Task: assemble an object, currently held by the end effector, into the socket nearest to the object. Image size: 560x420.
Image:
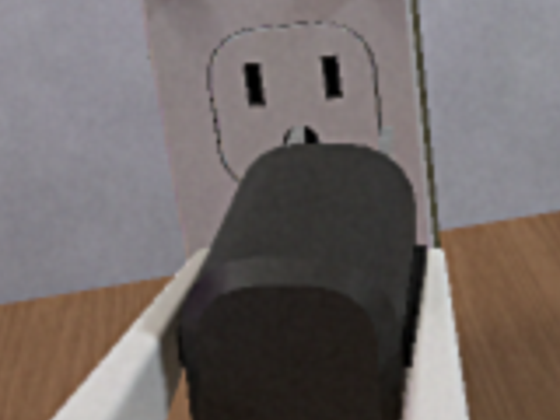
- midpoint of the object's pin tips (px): (346, 177)
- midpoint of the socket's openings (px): (297, 110)
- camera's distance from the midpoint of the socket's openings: 20.3 cm
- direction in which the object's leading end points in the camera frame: [0.00, -0.37, 0.93]
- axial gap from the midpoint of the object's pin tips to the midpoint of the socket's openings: 29 mm
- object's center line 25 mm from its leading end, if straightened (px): (346, 259)
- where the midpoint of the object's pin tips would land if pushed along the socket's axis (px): (346, 106)
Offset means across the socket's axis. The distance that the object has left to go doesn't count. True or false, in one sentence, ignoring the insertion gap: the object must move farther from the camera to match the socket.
True, it must move farther from the camera.
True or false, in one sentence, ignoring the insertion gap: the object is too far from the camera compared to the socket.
False, it is not too far from the camera.
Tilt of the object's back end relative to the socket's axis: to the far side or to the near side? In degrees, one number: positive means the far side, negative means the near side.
1
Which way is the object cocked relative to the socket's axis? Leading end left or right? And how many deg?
right, 6°
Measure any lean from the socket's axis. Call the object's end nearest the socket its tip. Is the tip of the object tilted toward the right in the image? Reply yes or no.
yes
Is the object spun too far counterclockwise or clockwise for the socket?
Clockwise
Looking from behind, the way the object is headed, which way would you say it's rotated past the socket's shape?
Clockwise.
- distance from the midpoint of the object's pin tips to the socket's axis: 8 mm
